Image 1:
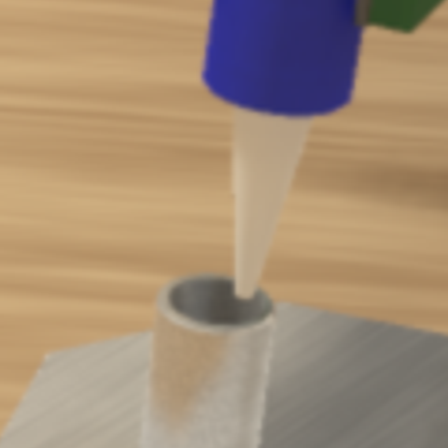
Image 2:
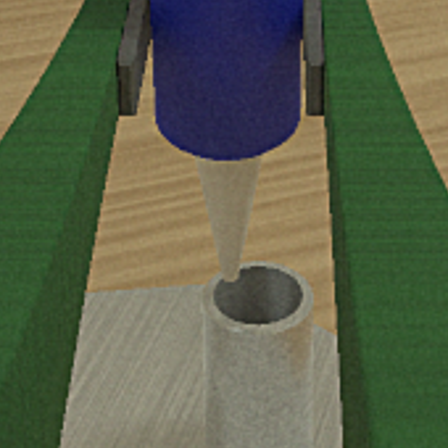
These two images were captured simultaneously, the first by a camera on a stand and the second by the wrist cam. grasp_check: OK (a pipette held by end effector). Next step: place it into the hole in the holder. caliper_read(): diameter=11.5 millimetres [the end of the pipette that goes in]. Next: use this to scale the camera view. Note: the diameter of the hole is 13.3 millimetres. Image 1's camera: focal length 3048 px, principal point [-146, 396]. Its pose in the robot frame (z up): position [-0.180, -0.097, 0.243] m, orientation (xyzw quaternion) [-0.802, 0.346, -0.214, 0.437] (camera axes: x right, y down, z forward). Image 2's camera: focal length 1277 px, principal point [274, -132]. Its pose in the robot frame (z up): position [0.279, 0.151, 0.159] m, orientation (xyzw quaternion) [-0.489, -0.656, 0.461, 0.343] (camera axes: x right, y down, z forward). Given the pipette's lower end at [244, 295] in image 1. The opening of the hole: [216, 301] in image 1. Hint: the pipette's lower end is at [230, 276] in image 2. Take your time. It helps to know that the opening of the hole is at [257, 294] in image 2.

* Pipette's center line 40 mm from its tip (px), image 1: [287, 16]
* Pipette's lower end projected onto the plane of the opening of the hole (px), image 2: [230, 290]
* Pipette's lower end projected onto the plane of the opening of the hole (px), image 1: [242, 311]
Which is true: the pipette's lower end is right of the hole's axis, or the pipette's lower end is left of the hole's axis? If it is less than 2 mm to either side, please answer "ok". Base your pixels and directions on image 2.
Left
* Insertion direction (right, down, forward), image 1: [-0.04, 0.85, 0.53]
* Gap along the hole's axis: 2.5 mm
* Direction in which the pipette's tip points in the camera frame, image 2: [-0.01, 0.89, 0.46]
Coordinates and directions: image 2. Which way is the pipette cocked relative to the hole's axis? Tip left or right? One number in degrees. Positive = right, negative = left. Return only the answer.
-0.1
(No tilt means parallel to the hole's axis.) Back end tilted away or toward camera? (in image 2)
toward
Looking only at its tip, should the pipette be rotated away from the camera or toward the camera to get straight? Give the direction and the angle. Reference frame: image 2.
Toward the camera, 7.2°
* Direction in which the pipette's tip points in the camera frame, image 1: [-0.09, 0.90, 0.42]
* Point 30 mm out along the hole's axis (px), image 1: [239, 105]
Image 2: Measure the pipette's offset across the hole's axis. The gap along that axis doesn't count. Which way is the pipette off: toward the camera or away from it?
Away from the camera, 1.0 mm.
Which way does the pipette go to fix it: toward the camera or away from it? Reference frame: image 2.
Toward the camera, 1.0 mm.
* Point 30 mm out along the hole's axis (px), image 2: [257, 117]
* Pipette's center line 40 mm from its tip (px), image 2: [227, 53]
